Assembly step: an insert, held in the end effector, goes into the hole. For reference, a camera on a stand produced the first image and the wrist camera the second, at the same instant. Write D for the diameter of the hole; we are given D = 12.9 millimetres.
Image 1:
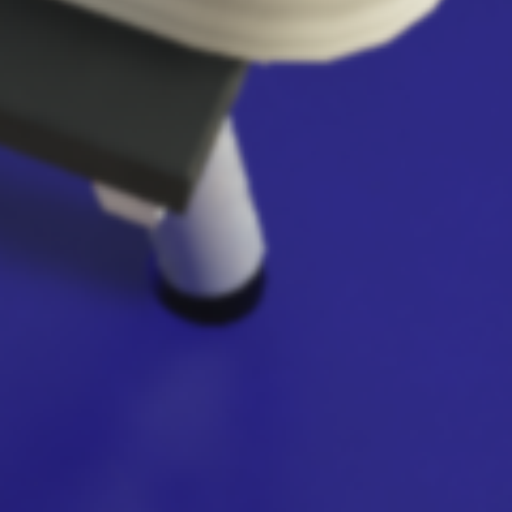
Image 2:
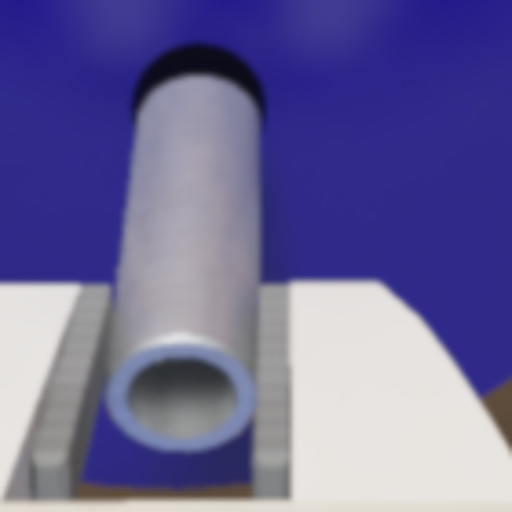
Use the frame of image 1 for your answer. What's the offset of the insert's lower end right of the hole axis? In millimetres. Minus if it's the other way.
-0.1
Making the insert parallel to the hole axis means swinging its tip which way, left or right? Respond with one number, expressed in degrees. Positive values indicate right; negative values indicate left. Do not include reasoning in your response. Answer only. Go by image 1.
-17
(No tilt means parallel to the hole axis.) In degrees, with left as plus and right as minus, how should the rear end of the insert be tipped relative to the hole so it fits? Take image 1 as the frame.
-17°
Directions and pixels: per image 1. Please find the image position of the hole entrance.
[206, 274]
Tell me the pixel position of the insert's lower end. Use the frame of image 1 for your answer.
[210, 252]
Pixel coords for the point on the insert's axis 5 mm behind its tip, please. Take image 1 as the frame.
[202, 223]
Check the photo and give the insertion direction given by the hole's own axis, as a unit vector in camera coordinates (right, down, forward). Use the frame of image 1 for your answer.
[0.00, 0.66, 0.75]
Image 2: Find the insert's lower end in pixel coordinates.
[198, 127]
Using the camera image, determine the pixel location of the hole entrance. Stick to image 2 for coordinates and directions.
[198, 108]
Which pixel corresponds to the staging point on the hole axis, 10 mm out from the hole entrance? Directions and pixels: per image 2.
[192, 147]
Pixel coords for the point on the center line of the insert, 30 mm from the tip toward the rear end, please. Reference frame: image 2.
[182, 383]
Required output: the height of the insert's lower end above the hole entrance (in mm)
4.9 mm
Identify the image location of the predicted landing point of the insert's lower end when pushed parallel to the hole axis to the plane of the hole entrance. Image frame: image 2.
[202, 109]
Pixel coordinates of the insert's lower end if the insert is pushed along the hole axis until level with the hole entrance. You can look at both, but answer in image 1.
[205, 276]
